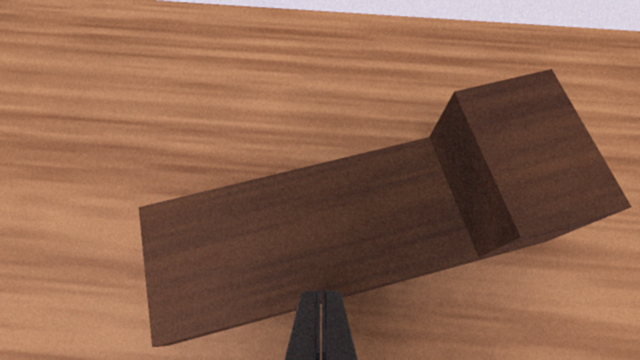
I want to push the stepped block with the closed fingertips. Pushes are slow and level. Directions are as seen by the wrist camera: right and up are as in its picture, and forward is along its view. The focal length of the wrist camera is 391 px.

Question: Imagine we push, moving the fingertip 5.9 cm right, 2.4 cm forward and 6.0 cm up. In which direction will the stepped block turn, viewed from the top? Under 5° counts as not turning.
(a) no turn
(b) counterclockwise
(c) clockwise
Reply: a

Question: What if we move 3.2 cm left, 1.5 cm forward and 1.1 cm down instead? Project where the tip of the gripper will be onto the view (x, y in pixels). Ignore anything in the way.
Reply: (221, 317)

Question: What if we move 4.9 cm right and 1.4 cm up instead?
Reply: (495, 248)

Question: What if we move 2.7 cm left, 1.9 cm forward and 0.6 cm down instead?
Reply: (237, 299)

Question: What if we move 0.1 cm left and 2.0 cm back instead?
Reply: (317, 325)

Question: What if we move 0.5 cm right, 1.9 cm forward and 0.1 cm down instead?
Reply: (335, 284)
